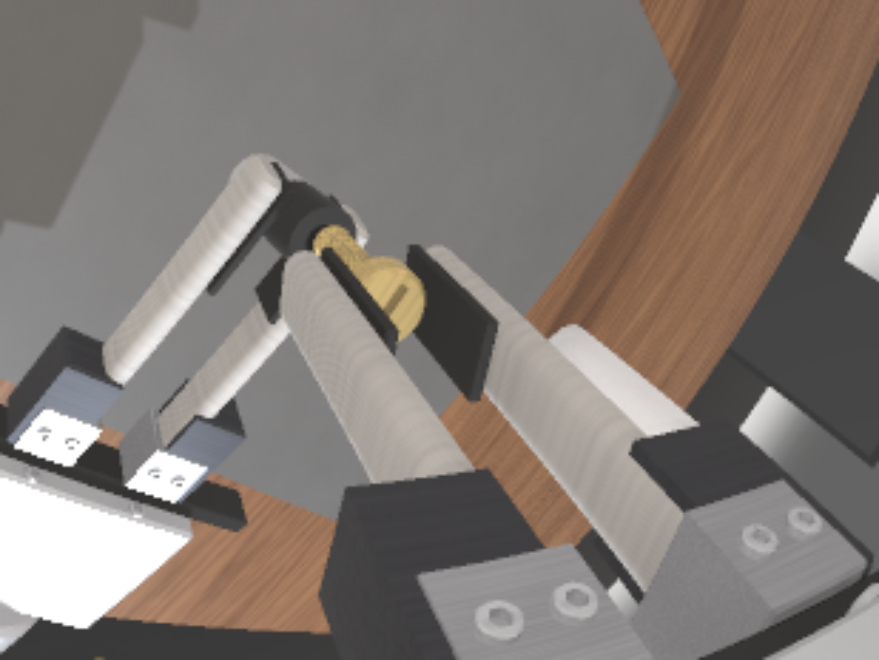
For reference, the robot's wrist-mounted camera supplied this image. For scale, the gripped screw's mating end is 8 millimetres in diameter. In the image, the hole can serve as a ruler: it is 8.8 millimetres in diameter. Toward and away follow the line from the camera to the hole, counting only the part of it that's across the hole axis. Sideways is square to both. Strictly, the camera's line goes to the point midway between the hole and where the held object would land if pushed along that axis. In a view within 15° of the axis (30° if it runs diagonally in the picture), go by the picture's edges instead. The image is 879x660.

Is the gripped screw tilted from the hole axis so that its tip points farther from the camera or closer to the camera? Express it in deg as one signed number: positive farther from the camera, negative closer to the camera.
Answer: 6

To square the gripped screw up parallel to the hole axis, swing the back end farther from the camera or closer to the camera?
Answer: farther

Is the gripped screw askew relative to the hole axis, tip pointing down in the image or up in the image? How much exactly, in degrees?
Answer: 4° up

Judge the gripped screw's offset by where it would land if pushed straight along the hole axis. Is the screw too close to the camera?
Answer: Yes.

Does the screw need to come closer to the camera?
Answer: No.

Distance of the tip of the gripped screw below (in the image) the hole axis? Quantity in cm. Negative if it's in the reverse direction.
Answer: -0.11

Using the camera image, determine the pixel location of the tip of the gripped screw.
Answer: (331, 243)

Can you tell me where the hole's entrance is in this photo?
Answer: (323, 242)

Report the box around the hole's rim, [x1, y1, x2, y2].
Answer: [305, 224, 341, 261]

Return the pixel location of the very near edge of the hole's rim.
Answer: (311, 232)

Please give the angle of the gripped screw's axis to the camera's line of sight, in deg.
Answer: 30

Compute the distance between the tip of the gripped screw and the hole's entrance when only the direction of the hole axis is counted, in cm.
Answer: 1.13

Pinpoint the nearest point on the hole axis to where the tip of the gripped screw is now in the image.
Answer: (346, 263)

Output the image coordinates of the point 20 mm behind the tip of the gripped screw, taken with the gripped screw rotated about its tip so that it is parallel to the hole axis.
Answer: (378, 284)

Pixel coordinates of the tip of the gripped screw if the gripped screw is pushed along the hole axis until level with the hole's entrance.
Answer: (308, 223)
